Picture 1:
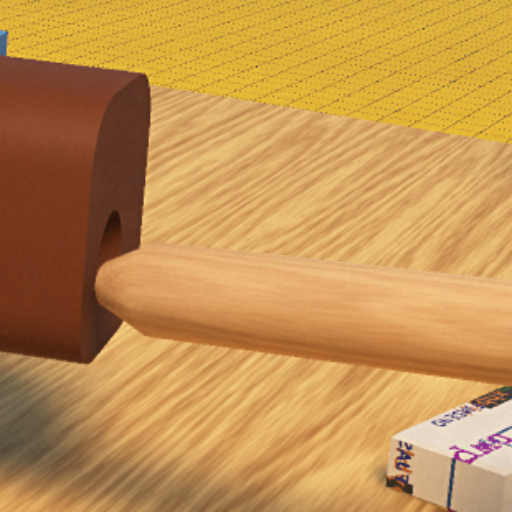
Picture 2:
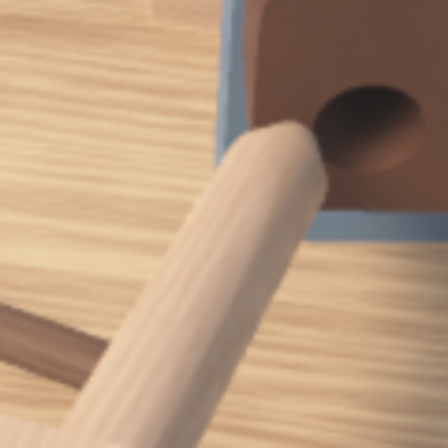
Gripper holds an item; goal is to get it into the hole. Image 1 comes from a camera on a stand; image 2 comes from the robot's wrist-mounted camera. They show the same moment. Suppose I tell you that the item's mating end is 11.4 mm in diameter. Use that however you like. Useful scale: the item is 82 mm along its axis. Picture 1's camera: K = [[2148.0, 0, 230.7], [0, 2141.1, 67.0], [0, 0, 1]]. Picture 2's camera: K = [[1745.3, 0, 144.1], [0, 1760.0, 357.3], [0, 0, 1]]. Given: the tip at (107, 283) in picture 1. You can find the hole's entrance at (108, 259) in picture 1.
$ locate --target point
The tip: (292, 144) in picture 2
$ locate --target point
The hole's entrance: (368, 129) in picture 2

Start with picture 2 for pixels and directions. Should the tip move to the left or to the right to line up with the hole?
Right
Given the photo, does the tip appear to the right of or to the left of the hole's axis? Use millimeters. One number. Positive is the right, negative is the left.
-8
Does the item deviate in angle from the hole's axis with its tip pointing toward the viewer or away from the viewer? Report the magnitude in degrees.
Away, 11°
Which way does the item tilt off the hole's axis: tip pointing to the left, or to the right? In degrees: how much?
Right, 18°
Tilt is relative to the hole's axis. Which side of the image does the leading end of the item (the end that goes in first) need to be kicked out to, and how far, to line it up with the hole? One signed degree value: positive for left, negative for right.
18°
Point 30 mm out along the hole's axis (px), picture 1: (346, 292)
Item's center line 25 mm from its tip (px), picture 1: (287, 305)
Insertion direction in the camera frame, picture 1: [-0.98, -0.12, 0.17]
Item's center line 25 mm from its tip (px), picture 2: (221, 272)
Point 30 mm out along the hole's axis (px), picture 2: (395, 327)
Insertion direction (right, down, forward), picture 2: [0.00, -0.73, 0.68]
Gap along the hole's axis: 2 mm
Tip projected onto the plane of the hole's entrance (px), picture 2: (291, 132)
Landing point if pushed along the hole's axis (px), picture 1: (91, 281)
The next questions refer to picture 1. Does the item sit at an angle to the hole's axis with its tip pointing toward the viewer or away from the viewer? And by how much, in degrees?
Away, 22°
